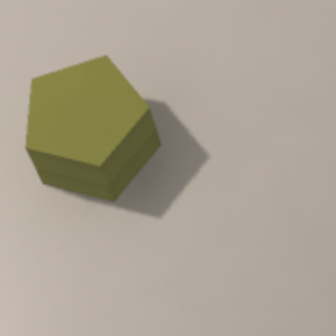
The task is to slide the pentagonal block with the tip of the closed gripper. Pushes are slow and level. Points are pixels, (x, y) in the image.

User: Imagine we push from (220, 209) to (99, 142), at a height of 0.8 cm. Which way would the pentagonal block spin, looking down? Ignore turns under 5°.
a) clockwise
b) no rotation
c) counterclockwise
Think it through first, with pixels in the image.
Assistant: In the image, it goes mostly left.
The center of mass is at (90, 129). Projected to the push's height, it's at (94, 139).
The push's line passes through the center of mass.
Pushing left, through the center of mass, slides it with almost no turn.
Answer: b
